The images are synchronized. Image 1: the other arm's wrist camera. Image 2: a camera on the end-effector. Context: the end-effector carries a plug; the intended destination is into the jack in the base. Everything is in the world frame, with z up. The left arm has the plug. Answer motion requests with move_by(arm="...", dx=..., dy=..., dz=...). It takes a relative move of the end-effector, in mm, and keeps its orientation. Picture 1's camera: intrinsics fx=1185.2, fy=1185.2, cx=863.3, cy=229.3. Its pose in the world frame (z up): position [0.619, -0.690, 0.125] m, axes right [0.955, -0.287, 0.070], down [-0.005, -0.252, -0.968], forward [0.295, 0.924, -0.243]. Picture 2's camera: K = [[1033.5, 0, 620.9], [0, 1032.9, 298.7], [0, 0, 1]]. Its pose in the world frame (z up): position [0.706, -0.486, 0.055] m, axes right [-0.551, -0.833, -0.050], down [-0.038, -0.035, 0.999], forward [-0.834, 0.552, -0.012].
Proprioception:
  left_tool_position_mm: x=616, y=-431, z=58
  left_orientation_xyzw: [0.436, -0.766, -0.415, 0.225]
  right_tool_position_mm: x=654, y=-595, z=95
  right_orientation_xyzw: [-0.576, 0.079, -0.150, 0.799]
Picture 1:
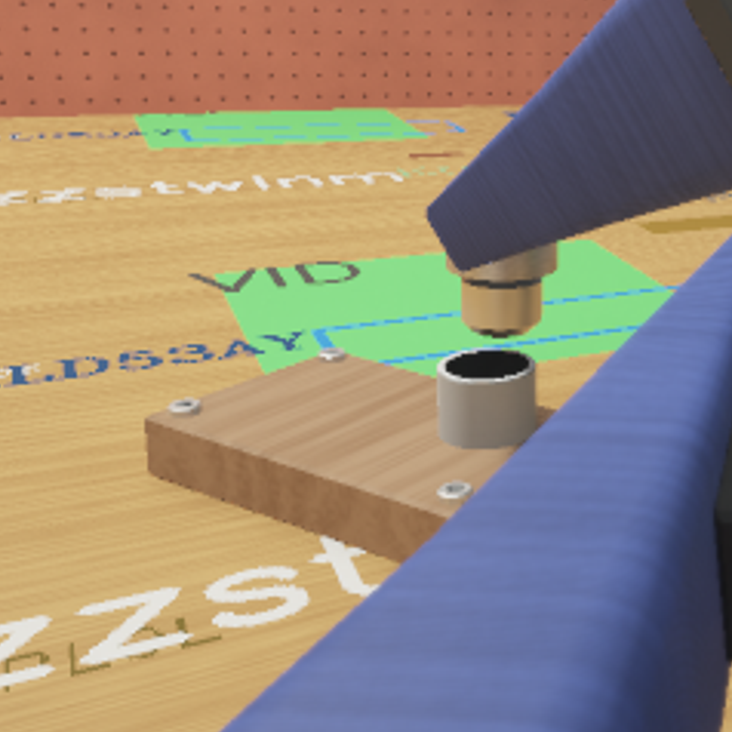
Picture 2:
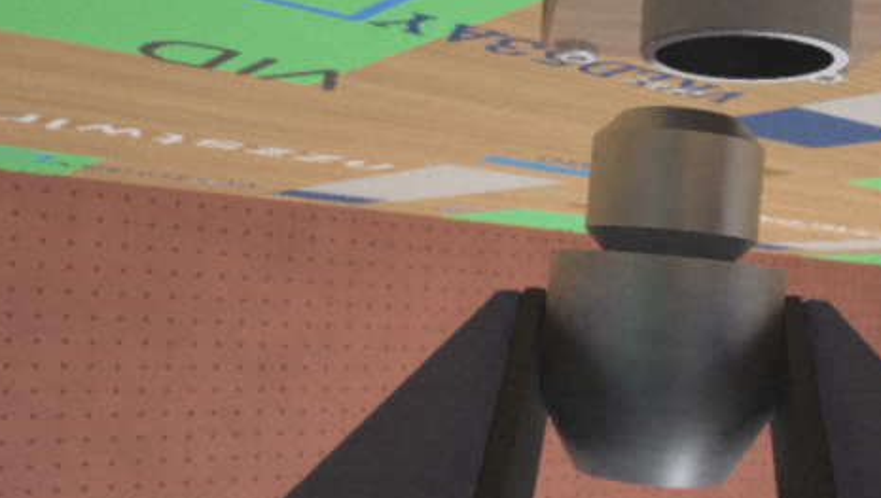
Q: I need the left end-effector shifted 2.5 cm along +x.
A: move_by(arm="left", dx=25, dy=0, dz=0)
